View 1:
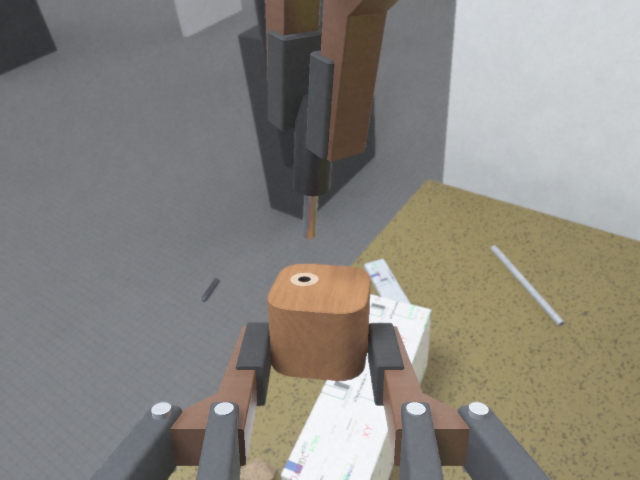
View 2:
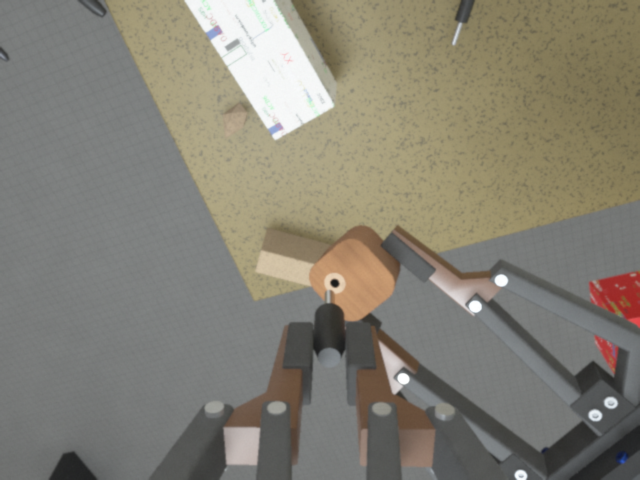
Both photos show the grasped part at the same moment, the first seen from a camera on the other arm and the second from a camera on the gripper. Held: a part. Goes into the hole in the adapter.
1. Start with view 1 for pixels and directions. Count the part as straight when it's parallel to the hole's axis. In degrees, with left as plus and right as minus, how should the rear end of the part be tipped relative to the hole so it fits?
+3.3°
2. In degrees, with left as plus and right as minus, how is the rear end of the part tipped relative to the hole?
-3.3°
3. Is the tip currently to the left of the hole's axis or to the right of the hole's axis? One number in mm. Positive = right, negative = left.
1.7
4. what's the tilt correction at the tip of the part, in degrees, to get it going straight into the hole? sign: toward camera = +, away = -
+13.6°
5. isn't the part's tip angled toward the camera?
no
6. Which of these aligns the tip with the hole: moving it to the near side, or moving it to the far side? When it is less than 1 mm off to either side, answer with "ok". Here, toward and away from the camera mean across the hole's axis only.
ok
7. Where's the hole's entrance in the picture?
(304, 279)
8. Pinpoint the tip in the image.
(308, 236)
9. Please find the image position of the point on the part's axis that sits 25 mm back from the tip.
(312, 164)
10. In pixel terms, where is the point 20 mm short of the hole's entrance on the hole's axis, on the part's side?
(302, 221)
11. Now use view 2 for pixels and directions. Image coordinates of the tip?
(329, 293)
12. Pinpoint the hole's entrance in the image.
(334, 283)
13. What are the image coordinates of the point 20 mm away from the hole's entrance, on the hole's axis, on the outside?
(323, 300)
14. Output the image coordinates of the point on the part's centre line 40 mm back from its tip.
(329, 350)
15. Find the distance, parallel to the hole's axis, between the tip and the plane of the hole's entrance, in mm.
15.0 mm
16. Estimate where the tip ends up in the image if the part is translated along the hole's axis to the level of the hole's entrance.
(337, 280)
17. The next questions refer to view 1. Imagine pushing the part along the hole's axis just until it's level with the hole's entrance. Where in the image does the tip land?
(309, 279)
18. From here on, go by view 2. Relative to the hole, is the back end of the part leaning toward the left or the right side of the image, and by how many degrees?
Toward the right side, 13.0 degrees
